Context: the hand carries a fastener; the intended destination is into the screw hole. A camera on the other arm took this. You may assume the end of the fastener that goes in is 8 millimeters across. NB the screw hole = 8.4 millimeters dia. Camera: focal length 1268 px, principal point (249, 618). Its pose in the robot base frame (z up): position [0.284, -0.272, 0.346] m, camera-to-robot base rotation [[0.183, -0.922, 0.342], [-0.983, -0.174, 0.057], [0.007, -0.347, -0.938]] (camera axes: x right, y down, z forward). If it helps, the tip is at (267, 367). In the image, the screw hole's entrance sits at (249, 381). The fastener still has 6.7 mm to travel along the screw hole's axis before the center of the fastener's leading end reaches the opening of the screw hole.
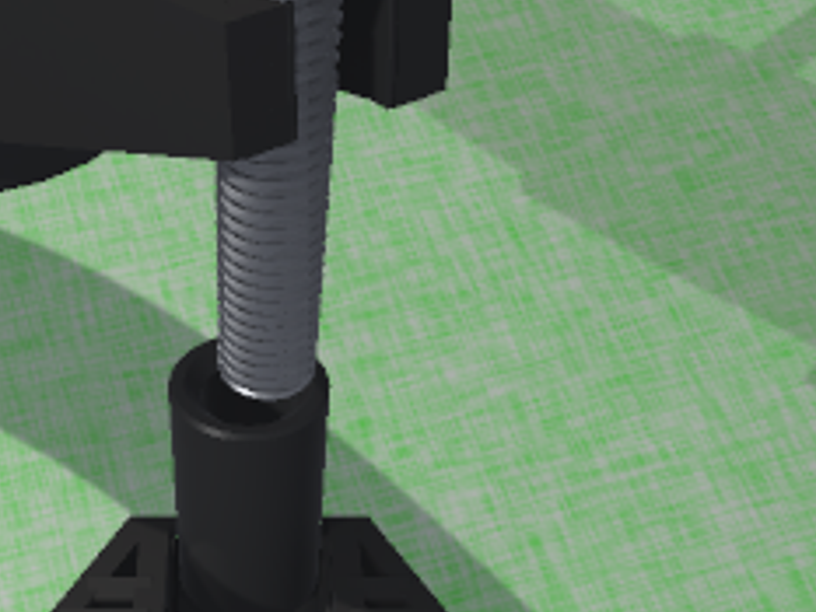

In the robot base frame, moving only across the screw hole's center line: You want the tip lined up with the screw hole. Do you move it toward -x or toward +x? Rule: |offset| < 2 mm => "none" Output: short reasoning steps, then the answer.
Move to the right ≈ -1.5 mm, along [0.17, -0.98, 0.01]
Move away from the viewer ≈ 6.0 mm, along [0.93, 0.16, -0.32]
x: -1.5 × 0.17 + 6.0 × 0.93 = 5.3 mm
Final answer: +x
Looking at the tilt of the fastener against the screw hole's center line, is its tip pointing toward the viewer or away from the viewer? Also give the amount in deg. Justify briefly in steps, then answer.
If it were straight, the fastener would be seen about 50° from end-on
It's seen about 46° from end-on
Its tail end leans 50 - 46 = 4° toward the viewer, so its tip points away from the viewer
Final answer: 4° away
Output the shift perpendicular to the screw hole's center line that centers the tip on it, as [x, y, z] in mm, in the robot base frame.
[5.4, 2.5, -1.9]
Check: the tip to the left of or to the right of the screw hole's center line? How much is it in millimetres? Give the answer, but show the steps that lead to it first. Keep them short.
Tip at (267, 367), screw hole at (249, 381)
Gap along the axis ≈ 6.7 mm
Pushed straight in, it lands at (266, 429)
Its miss has a component of 17.5 px to the right
Scale that way ≈ 11.69 px/mm
Offset = 17.5 / 11.69 = 1.5 mm
Final answer: 1.5 mm right
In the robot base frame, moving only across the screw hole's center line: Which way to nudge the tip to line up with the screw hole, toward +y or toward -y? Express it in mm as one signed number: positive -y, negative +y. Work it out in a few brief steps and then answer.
Move to the right ≈ -1.5 mm, along [0.17, -0.98, 0.01]
Move away from the viewer ≈ 6.0 mm, along [0.93, 0.16, -0.32]
y: -1.5 × -0.98 + 6.0 × 0.16 = 2.4 mm
Final answer: -2.4
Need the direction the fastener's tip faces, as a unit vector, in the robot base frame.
[-0.24, -0.04, -0.97]
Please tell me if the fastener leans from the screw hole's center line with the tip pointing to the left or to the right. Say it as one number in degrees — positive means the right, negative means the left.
-1
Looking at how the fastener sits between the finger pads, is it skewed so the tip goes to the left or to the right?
right
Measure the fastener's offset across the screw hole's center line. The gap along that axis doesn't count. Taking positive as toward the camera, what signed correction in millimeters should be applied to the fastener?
-6.0 mm
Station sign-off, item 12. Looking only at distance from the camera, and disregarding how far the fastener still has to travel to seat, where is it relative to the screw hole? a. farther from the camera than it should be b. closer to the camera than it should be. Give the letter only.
b
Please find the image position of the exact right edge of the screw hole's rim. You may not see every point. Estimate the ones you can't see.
(297, 381)
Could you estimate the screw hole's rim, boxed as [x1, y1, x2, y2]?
[201, 350, 296, 413]
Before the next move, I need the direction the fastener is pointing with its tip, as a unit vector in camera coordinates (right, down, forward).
[-0.01, 0.57, 0.82]
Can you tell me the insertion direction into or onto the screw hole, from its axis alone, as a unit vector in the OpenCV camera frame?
[0.00, 0.62, 0.78]
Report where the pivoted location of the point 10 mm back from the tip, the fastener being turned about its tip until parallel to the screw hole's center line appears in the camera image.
(268, 261)
